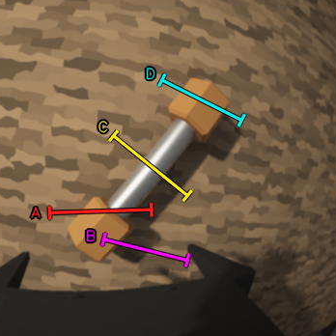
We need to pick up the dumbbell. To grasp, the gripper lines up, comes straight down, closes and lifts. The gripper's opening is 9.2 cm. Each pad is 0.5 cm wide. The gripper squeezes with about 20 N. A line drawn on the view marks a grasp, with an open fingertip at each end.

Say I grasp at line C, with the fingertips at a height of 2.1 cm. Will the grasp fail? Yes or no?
No
